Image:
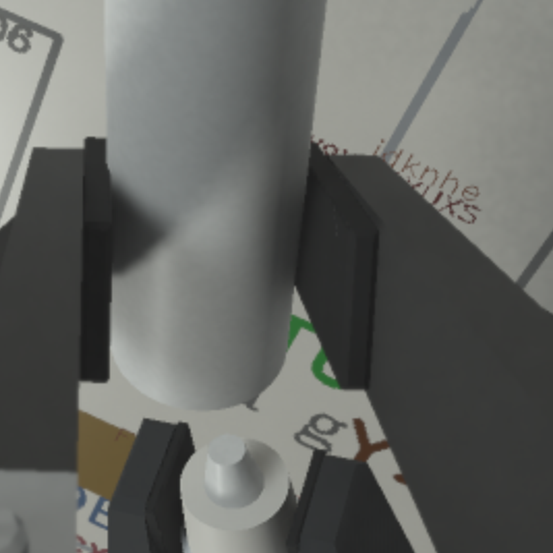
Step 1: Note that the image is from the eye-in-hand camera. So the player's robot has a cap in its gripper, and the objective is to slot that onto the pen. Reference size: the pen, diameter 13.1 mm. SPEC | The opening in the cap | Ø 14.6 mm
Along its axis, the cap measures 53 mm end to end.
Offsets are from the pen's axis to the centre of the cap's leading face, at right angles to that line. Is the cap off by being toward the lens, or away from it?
Toward the lens, 3.5 mm.
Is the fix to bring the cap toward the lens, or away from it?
Away from the lens, 3.5 mm.
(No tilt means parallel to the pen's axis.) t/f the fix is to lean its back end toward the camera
false
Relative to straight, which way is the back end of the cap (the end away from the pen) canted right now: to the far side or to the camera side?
Camera side
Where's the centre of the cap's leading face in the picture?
(198, 340)
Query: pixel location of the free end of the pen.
(226, 449)
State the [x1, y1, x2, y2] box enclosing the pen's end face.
[208, 434, 245, 465]
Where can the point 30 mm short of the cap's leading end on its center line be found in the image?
(209, 102)
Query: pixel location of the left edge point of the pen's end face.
(208, 453)
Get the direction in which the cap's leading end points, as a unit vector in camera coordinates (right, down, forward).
[0.05, 0.74, 0.67]
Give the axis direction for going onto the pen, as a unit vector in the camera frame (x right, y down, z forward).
[0.22, 0.73, 0.64]
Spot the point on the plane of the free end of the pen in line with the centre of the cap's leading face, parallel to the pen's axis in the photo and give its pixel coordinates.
(230, 477)
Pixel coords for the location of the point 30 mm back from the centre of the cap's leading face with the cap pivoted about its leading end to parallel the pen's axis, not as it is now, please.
(143, 104)
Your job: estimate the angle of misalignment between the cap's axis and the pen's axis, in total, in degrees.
10.1°
